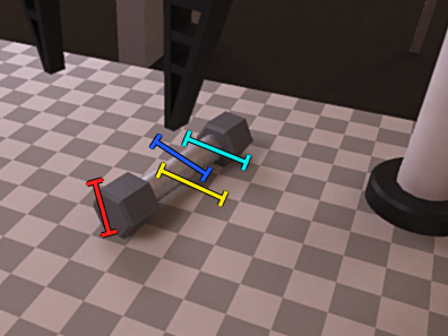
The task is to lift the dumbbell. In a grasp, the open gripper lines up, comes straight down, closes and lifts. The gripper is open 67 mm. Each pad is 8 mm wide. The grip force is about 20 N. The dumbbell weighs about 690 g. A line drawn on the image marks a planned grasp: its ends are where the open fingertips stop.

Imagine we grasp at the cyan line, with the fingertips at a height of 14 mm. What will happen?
It swings in the fingers, since they grip too far from its center of mass.
